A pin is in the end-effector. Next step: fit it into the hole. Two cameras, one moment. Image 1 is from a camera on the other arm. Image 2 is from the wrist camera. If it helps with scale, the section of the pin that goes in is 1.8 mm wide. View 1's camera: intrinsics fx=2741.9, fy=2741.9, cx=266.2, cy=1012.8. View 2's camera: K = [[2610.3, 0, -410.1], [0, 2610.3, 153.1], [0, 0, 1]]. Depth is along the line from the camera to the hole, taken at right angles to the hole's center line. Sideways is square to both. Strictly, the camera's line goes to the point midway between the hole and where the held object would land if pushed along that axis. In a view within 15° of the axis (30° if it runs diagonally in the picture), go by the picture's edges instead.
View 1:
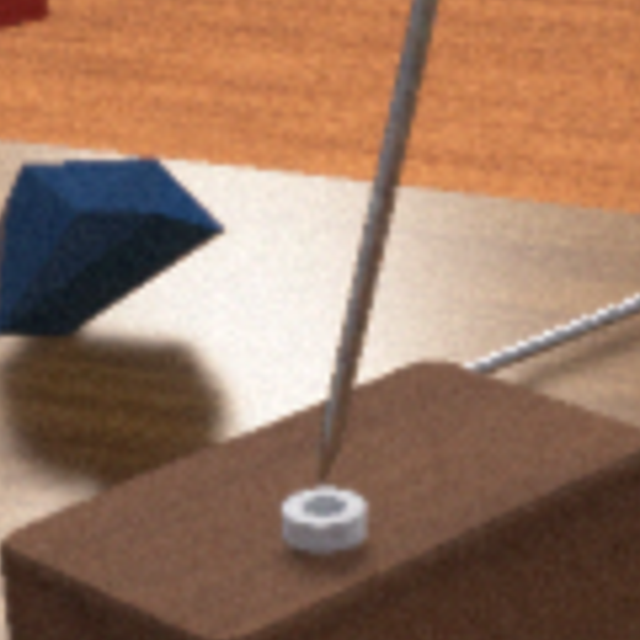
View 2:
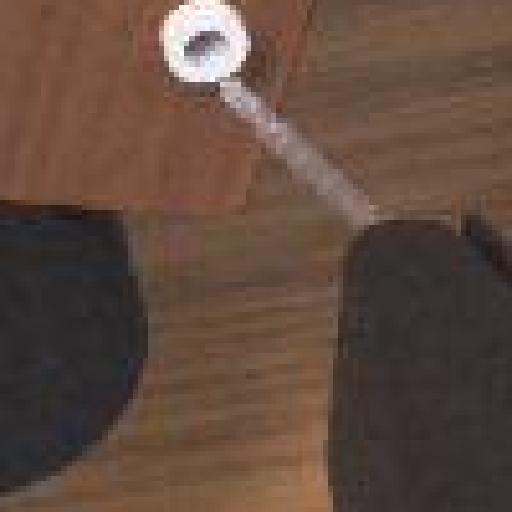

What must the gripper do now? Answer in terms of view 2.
Tilt the pin's back end 9° to the left and 19° away from the viewer, pivoting on its leading end. Move the pin 1.6 mm toward the viewer. Then slide it straight in.
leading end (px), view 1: (320, 484)
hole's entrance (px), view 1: (323, 506)
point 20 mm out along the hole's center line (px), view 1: (315, 242)
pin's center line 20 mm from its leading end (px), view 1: (381, 206)
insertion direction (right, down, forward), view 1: [0.04, 0.81, 0.58]
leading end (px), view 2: (222, 82)
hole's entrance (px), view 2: (207, 49)
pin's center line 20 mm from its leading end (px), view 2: (296, 152)
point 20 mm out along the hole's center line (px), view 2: (261, 210)
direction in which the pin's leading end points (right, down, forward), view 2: [-0.02, -0.27, 0.96]
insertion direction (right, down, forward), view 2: [0.00, -0.60, 0.80]
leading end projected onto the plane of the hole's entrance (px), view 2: (216, 63)
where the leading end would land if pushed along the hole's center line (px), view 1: (321, 515)
